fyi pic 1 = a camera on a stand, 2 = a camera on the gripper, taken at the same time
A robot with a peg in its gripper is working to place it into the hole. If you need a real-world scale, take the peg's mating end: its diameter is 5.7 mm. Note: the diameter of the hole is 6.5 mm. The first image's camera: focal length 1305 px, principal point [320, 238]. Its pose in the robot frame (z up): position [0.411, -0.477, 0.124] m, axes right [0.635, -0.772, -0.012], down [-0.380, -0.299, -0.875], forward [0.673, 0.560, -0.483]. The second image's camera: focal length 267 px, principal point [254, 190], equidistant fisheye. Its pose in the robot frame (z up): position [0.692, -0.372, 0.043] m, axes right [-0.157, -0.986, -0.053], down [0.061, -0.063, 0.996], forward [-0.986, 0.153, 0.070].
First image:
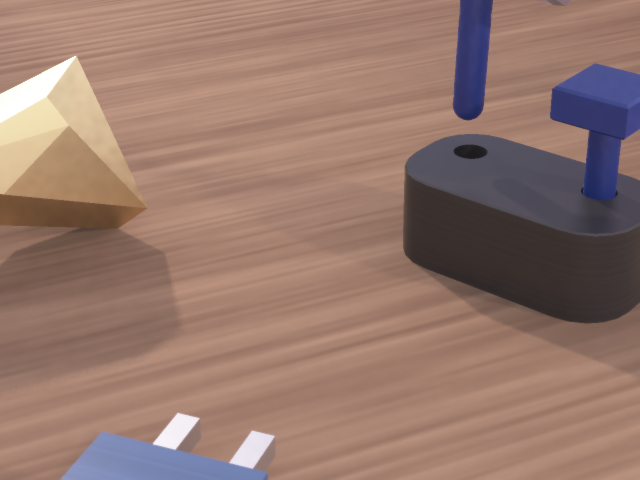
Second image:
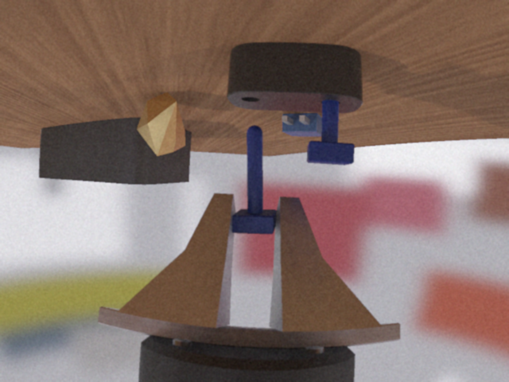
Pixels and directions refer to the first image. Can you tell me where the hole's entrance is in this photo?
[470, 151]
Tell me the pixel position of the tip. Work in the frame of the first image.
[467, 118]
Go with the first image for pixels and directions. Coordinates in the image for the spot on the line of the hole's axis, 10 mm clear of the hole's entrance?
[472, 102]
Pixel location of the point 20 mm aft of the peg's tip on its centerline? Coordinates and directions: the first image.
[475, 16]
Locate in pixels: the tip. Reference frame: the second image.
[254, 125]
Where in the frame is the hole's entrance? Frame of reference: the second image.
[250, 99]
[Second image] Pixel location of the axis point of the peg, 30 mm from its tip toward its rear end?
[255, 209]
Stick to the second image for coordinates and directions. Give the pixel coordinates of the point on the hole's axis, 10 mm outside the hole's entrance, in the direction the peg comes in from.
[248, 127]
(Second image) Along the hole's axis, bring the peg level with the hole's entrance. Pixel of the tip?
[255, 102]
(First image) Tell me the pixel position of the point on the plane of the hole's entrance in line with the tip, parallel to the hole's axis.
[465, 160]
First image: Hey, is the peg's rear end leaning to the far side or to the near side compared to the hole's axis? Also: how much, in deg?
near side, 3°
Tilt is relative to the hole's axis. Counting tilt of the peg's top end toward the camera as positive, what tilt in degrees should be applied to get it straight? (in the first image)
-3°
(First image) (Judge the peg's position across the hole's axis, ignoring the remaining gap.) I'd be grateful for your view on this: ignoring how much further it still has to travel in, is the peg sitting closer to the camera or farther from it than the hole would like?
closer
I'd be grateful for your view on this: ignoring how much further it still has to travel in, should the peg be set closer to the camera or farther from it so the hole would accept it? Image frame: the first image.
farther
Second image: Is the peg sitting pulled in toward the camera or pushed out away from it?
Pushed out away from the camera, 3.5 mm.
